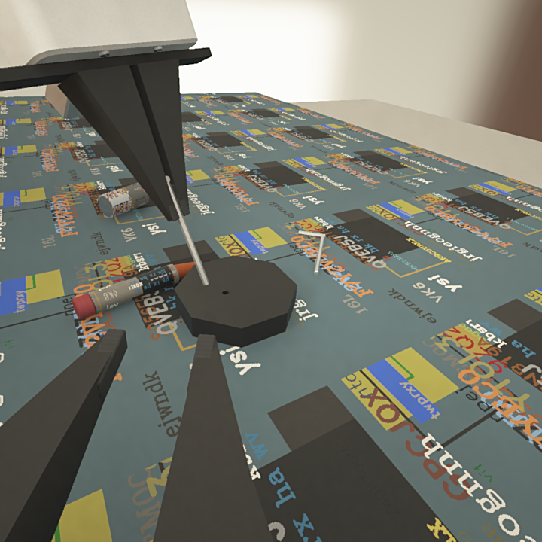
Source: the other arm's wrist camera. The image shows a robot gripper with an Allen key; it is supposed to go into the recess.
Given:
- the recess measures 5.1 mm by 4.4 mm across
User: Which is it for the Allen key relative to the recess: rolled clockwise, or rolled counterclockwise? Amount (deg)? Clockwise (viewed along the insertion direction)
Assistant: Hard to tell from this view: somewhere between 58° clockwise and 10° counterclockwise. I'd look again from closer, or from another side.

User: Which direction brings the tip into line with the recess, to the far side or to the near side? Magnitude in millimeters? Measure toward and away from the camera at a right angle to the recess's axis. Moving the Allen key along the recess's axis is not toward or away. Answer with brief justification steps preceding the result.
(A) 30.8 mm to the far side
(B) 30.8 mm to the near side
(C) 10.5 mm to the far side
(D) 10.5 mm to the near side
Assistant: Tip at (206, 284), recess at (225, 292)
Gap along the axis ≈ 15.4 mm
Pushed straight in, it lands at (207, 301)
Its miss has a component of 8.6 px to the near side
Scale that way ≈ 0.82 px/mm
Offset = 8.6 / 0.82 = 10.5 mm
Final answer: C

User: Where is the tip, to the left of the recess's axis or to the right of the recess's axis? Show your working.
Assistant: Tip at (206, 284), recess at (225, 292)
Gap along the axis ≈ 15.4 mm
Pushed straight in, it lands at (207, 301)
Its miss has a component of 18.4 px left
Scale that way ≈ 1.36 px/mm
Offset = 18.4 / 1.36 = 13.5 mm
Final answer: left

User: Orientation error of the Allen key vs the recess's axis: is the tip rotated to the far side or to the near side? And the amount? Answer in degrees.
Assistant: near side, 13°

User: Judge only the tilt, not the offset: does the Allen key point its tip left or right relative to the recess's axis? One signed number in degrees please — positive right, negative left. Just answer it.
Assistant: 18

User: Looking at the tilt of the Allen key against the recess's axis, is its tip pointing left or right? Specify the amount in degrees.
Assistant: right, 18°
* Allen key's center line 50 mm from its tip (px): (180, 217)
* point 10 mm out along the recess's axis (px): (225, 281)
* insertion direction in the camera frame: [-0.06, 0.84, 0.55]
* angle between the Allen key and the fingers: 0°
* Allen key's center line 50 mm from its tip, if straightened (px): (203, 219)
